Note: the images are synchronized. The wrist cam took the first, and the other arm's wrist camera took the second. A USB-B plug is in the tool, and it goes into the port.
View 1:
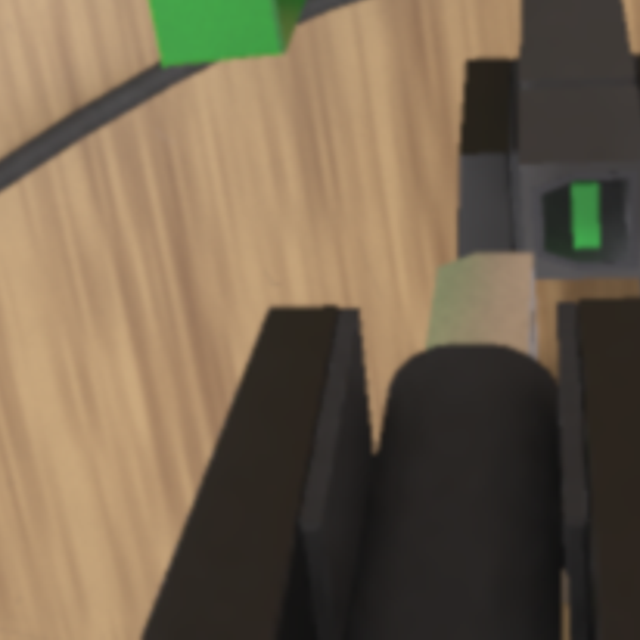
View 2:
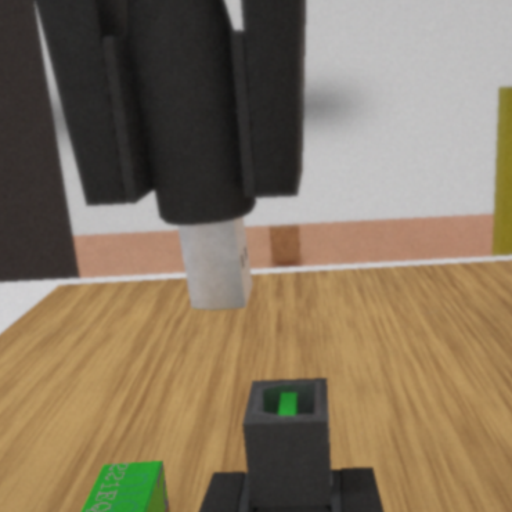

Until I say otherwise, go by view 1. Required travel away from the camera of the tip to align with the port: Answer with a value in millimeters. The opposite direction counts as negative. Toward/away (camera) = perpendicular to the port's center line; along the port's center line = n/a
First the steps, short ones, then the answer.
View 1: tip at (487, 295), port at (586, 221)
View 2: tip at (222, 299), port at (287, 399)
Let g be the gap along the axis, d the offset away from view 1's camera, and s the offset to the right in view 1
s ≈ -8.1 mm
In view 1 it looks 5.0 mm out along the axis: 0.56 g + 0.83 d + 0.05 s = 5.0
In view 2 it looks 14.0 mm out along the axis: 0.87 g - 0.49 d - 0.06 s = 14.0
Solving: g = 13.9 mm, d = -2.9 mm
Answer: 2.9
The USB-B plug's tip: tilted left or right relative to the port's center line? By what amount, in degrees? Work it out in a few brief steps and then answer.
Tip at (487, 295)
20 mm back along its center line: (468, 501)
If it were straight, that would be at (480, 495)
The difference has a component of 12.5 px left
At about 15.87 px/mm, that's 12.5 / 15.87 = 0.8 mm
Its rear end leans asin(0.8 / 20) = 2° that way, so its tip points right
Answer: right, 2 deg
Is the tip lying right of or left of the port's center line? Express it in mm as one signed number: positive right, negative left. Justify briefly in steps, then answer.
Tip at (487, 295), port at (586, 221)
Gap along the axis ≈ 13.9 mm
Pushed straight in, it lands at (491, 193)
Its miss has a component of 94.3 px left
Scale that way ≈ 11.62 px/mm
Offset = 94.3 / 11.62 = 8.1 mm
Answer: -8.1
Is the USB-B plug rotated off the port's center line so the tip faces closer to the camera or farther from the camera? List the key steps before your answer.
If it were straight, the USB-B plug would be seen about 37° from end-on
It's seen about 39° from end-on
Its rear end leans 39 - 37 = 2° farther from the camera, so its tip points closer to the camera
Answer: closer
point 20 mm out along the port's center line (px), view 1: (598, 380)
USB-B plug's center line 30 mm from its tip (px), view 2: (186, 65)
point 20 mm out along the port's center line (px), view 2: (277, 260)
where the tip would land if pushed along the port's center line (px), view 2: (232, 390)
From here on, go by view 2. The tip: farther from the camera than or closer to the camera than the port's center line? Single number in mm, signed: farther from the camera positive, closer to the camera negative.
4.2
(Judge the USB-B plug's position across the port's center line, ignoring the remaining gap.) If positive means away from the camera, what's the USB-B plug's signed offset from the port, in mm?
+4.2 mm
